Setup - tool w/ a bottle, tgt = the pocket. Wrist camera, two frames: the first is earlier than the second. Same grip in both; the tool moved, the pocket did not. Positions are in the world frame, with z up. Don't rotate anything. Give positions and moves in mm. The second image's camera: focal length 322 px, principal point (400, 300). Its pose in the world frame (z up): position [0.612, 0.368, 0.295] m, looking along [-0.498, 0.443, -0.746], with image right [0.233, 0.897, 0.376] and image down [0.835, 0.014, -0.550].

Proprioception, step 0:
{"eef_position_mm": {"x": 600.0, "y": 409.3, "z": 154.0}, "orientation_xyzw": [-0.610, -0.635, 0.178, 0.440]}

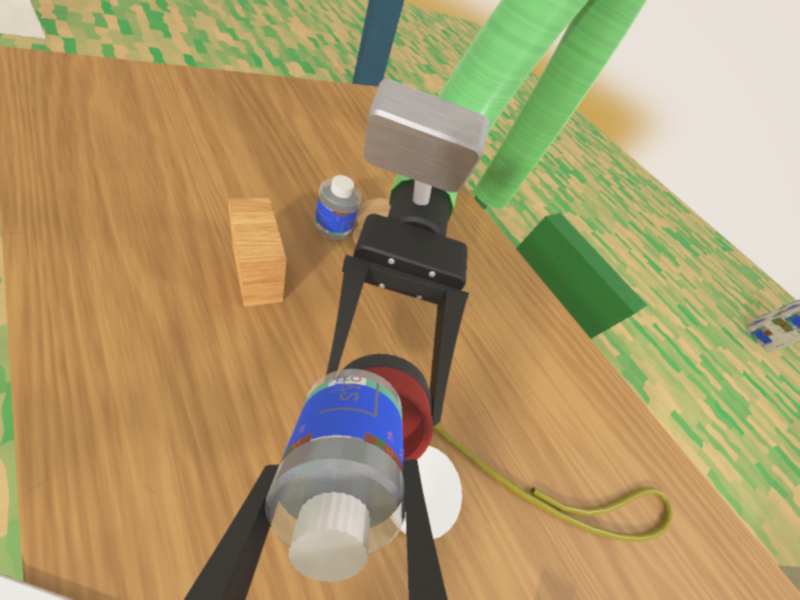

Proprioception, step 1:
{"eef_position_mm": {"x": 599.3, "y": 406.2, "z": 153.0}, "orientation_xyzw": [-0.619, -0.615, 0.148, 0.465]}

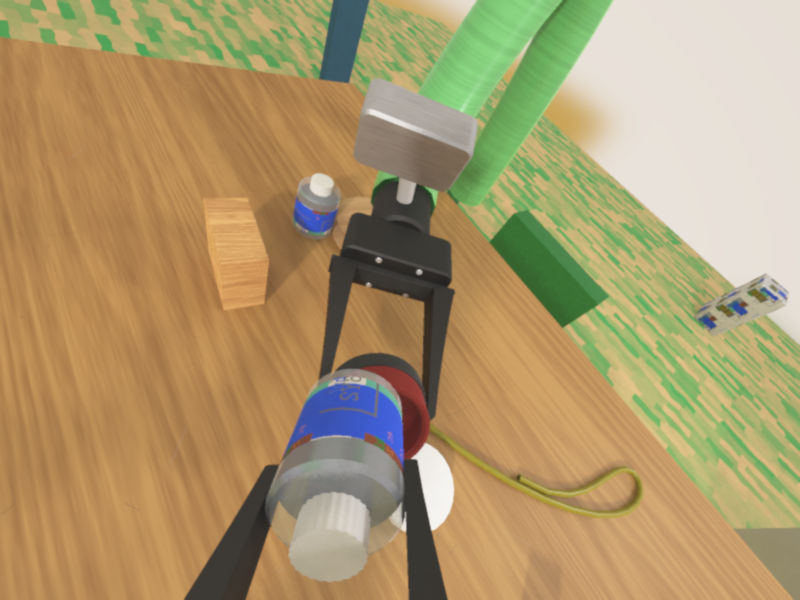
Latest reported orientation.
[-0.619, -0.615, 0.148, 0.465]
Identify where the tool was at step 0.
{"x": 600.0, "y": 409.3, "z": 154.0}
